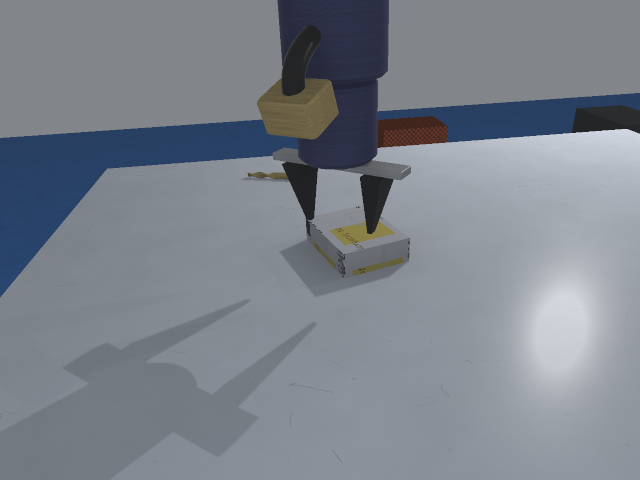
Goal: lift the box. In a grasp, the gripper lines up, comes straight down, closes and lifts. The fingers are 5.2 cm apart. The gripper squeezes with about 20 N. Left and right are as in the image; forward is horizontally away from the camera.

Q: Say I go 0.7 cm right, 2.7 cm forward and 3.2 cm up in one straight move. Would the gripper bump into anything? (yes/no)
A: no
